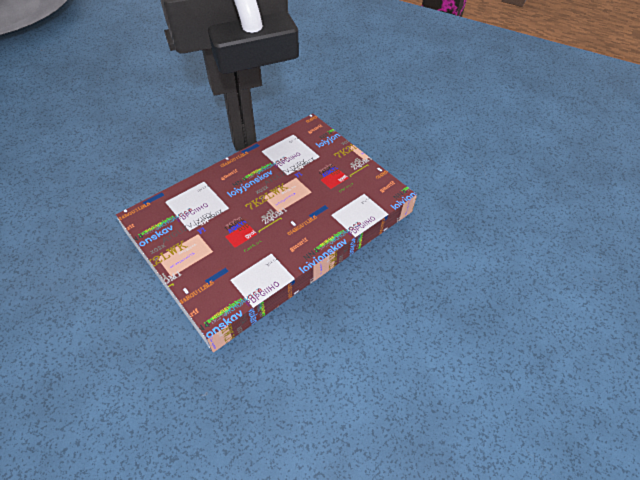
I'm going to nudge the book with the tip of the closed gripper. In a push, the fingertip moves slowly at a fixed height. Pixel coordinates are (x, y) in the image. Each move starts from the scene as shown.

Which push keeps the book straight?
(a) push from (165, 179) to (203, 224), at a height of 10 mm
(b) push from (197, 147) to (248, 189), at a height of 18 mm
(b)

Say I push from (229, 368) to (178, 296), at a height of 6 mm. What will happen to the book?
It slides, and turns clockwise by about 20° (seen from above).

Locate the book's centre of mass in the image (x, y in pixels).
(271, 213)

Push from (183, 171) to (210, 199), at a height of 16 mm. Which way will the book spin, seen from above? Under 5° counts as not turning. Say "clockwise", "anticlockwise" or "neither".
anticlockwise

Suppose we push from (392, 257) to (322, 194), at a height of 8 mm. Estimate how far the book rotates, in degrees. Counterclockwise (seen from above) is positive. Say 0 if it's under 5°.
25

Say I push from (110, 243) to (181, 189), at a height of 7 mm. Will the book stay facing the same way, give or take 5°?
No
